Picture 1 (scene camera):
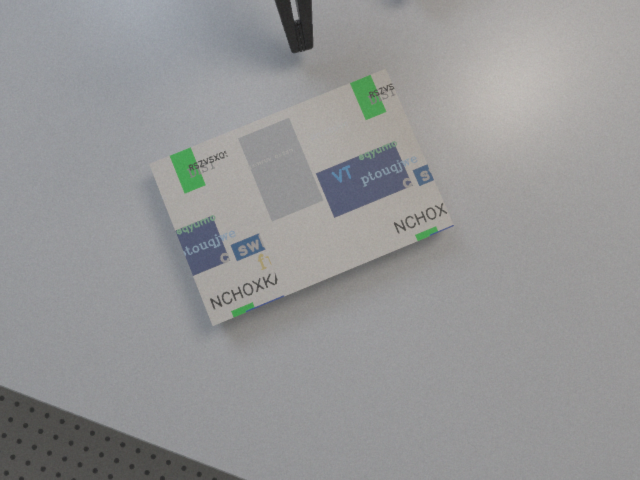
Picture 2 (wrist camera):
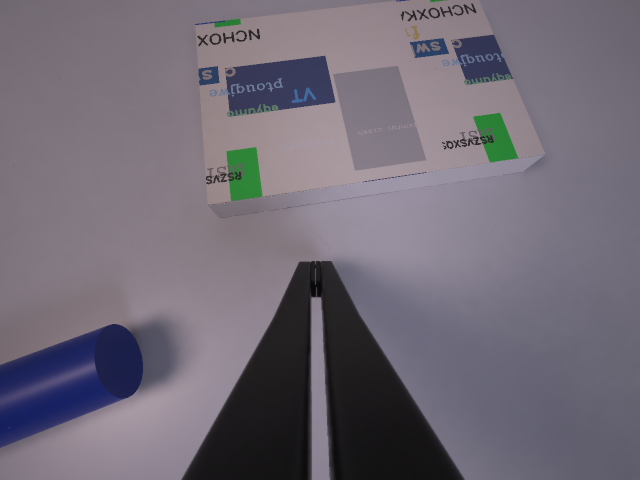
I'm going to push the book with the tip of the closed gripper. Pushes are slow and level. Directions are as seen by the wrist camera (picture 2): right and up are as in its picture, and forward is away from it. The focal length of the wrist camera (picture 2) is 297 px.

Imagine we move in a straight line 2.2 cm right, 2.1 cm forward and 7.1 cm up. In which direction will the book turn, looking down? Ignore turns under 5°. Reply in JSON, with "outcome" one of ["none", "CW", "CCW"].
{"outcome": "none"}

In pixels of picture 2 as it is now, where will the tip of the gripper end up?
(354, 142)

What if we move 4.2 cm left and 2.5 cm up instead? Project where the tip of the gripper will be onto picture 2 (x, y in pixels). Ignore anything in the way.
(232, 218)
